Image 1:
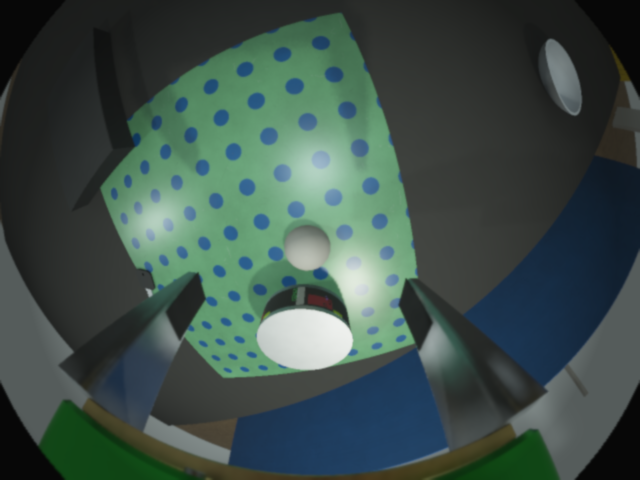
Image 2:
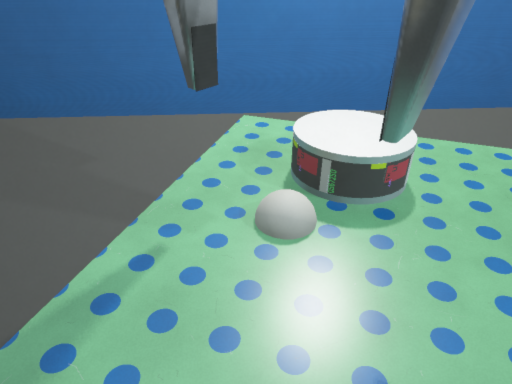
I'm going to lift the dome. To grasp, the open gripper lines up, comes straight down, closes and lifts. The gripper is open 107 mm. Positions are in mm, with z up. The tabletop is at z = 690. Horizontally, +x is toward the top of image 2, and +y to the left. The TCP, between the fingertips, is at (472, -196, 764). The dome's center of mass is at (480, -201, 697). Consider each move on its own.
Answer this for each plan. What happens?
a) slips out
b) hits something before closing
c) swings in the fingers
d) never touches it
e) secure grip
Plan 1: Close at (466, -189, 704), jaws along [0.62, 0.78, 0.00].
a
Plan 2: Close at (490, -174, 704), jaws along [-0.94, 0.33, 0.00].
d
